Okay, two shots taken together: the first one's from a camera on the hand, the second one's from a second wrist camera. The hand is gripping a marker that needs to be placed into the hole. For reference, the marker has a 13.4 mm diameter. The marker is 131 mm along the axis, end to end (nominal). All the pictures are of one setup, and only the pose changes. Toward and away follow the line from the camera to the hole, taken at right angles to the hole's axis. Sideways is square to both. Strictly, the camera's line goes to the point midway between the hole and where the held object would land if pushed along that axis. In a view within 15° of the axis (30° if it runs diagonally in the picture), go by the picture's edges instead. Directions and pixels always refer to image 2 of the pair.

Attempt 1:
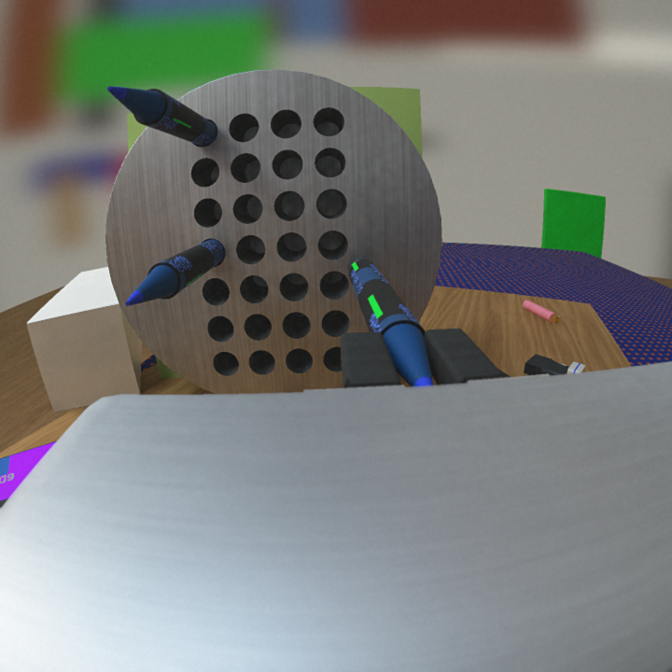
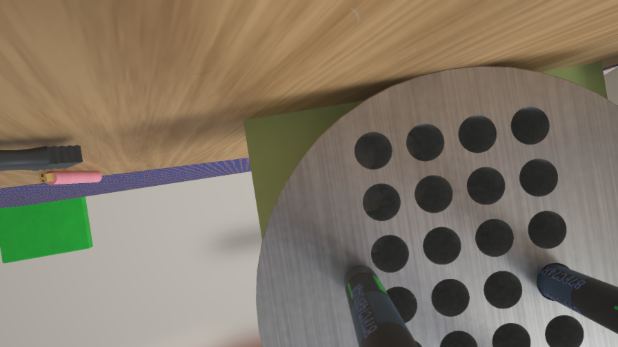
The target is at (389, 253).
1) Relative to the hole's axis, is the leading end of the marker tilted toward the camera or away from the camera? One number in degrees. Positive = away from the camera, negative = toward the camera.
0
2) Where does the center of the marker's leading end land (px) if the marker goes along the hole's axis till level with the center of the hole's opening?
(360, 280)
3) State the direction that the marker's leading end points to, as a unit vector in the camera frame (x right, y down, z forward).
[0.02, 0.00, 1.00]

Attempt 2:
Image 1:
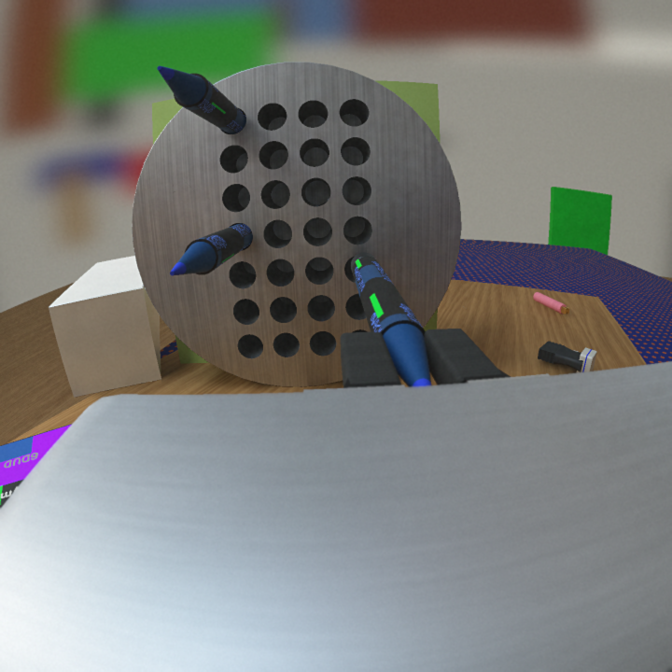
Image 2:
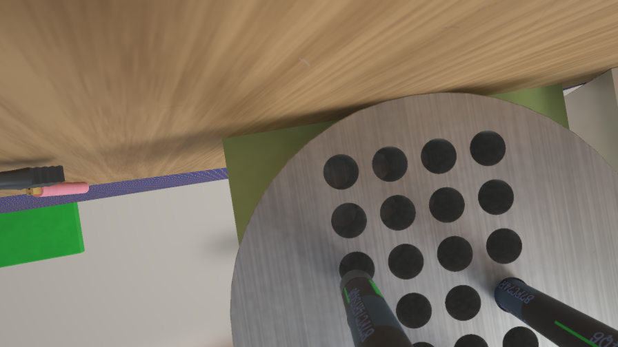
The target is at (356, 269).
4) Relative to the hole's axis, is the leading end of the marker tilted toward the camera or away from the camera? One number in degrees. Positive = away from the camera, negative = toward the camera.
1
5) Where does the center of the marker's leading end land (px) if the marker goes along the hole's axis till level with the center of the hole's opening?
(353, 279)
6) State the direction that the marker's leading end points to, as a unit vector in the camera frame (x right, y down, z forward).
[0.01, 0.02, 1.00]

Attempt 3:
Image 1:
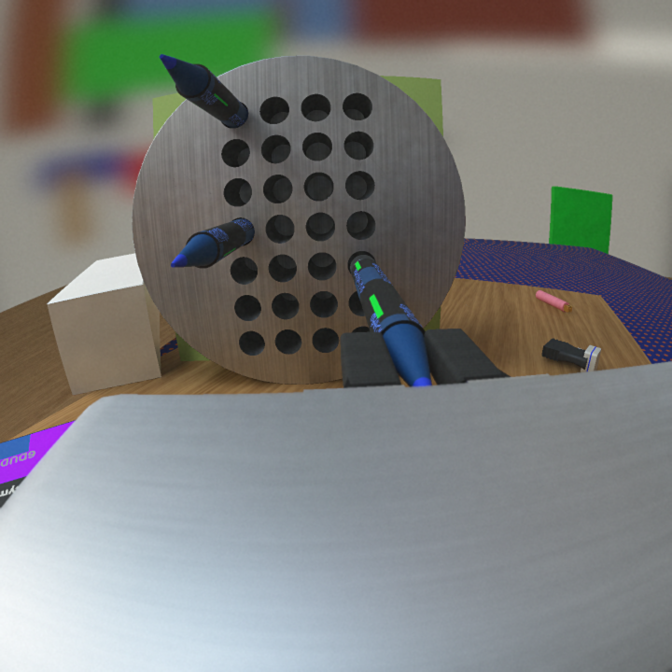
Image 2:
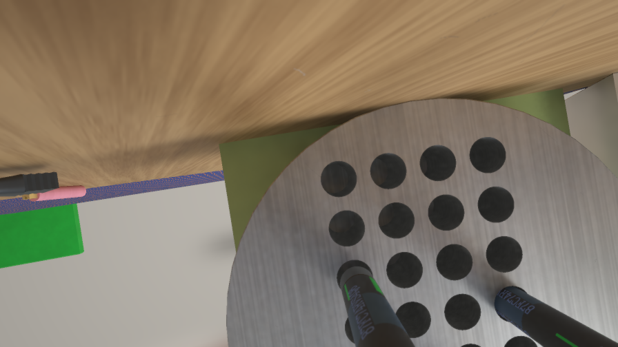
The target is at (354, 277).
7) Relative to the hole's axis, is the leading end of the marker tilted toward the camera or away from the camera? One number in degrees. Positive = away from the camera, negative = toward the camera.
0
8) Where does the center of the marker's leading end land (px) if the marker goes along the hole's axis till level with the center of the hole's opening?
(354, 277)
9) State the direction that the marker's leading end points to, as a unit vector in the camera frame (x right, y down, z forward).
[0.01, 0.01, 1.00]

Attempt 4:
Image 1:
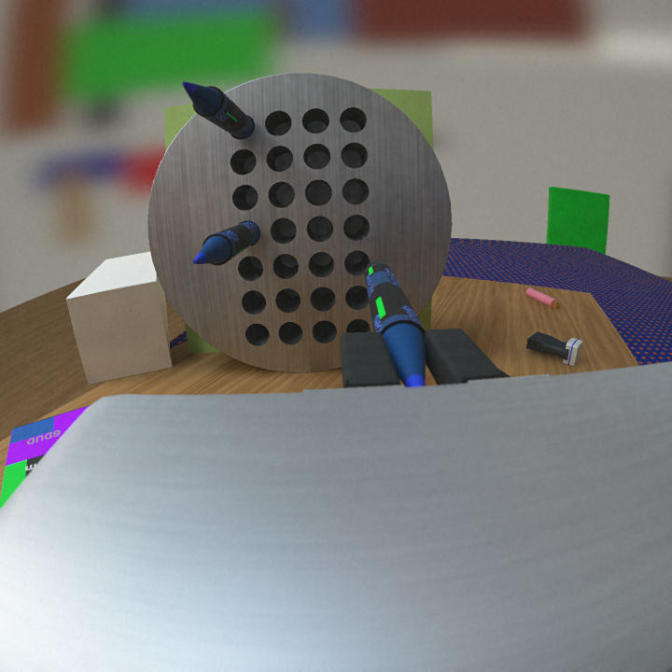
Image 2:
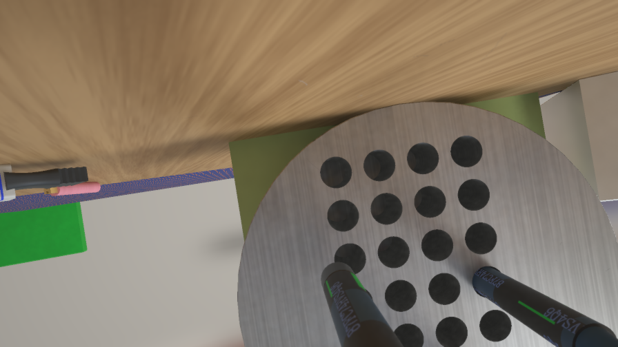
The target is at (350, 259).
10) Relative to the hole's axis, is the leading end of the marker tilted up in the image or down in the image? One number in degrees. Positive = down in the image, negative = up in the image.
-1
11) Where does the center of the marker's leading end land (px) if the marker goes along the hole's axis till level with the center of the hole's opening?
(333, 261)
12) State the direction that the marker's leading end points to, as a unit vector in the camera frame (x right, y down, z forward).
[-0.06, -0.01, 1.00]
